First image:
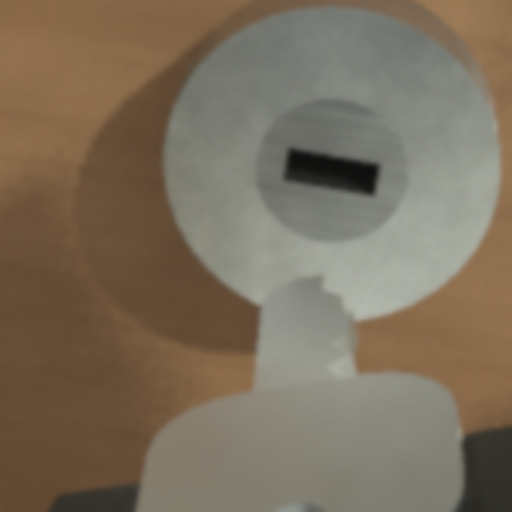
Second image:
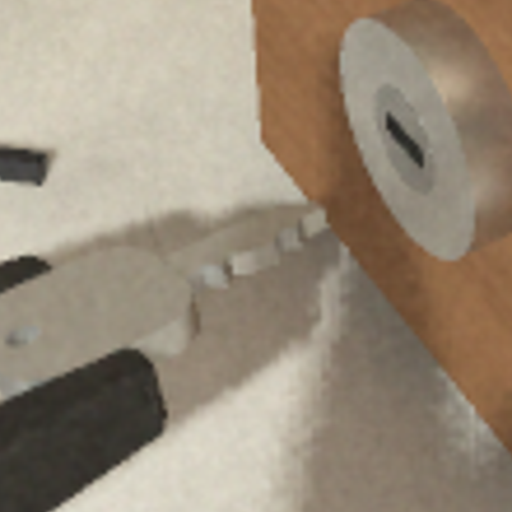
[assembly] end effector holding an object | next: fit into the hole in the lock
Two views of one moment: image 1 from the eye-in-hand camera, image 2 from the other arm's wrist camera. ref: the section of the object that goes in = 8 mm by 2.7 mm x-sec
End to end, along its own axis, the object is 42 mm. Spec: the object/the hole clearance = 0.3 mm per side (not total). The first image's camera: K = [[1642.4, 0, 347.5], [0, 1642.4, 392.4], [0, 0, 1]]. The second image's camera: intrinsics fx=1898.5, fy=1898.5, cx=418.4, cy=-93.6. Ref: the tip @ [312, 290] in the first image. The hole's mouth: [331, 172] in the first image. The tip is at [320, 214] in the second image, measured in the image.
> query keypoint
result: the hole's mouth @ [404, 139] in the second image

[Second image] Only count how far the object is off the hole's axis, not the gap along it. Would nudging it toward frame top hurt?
No

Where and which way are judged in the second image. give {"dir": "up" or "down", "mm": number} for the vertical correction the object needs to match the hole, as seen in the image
{"dir": "up", "mm": 4.1}

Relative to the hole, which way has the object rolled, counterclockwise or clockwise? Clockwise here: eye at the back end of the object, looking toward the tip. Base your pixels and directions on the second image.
counterclockwise

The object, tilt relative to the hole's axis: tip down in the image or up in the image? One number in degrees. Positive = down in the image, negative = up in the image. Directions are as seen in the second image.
-1

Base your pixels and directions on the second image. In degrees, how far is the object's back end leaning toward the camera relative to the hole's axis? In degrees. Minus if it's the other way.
1

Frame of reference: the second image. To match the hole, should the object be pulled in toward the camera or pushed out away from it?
Pulled in

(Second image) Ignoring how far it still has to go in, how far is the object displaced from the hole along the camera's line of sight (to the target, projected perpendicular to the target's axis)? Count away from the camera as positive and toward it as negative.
+4.9 mm
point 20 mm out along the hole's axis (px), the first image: [322, 267]
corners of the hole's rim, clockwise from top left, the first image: [288, 147], [381, 163], [374, 196], [282, 180]
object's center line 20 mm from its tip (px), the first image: [307, 407]
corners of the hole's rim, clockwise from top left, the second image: [385, 108], [423, 150], [423, 171], [386, 128]
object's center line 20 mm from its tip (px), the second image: [170, 283]
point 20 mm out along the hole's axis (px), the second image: [255, 203]
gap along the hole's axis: 11.6 mm
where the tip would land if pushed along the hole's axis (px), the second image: [403, 177]
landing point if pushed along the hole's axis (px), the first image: [318, 235]
